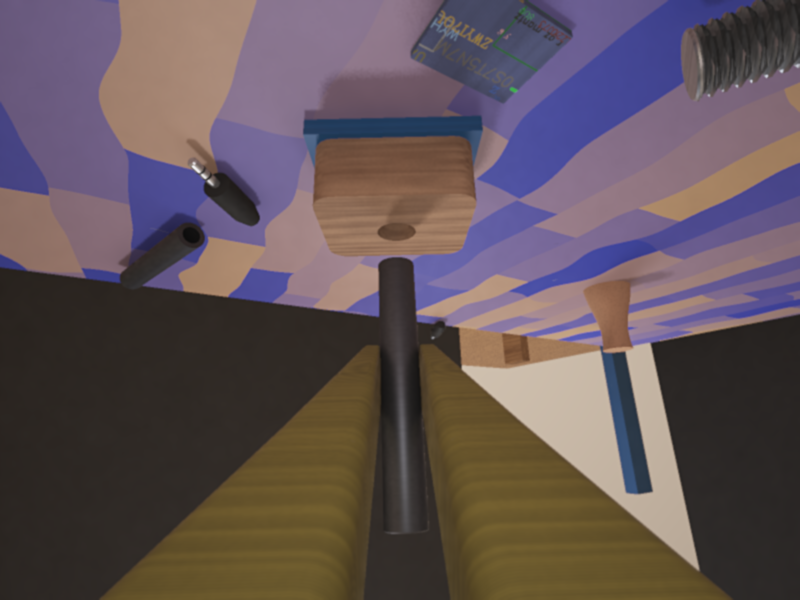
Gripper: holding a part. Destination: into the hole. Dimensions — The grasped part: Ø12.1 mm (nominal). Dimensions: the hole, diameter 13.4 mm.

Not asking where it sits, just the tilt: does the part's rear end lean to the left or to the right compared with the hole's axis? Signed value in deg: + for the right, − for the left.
1

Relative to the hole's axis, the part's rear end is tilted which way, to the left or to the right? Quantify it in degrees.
Right, 1 degree

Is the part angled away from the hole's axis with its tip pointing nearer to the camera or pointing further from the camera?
Further

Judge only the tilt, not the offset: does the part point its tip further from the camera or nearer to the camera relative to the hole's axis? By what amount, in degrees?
Further, 5 degrees
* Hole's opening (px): (396, 232)
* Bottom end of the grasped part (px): (395, 265)
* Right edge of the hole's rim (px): (415, 231)
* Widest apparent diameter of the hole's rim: 38 px
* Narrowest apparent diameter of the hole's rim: 18 px
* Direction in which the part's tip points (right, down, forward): [-0.04, -0.92, 0.39]
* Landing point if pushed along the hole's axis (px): (395, 232)
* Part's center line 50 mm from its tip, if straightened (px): (399, 419)
